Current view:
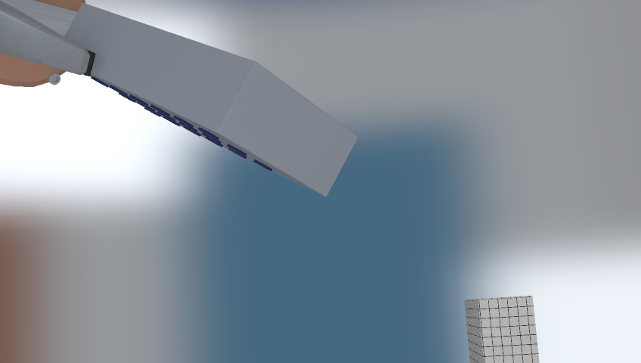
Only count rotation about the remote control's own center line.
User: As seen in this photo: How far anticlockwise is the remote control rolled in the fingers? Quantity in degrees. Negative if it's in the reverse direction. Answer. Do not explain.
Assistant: -17

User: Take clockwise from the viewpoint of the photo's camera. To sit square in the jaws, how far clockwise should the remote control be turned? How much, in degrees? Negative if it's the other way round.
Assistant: -17

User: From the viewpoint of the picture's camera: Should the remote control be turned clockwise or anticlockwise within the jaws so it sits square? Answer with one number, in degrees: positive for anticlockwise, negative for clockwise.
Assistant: 17

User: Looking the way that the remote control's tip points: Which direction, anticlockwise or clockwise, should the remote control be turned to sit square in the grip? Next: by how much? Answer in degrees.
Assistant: clockwise, 17 deg
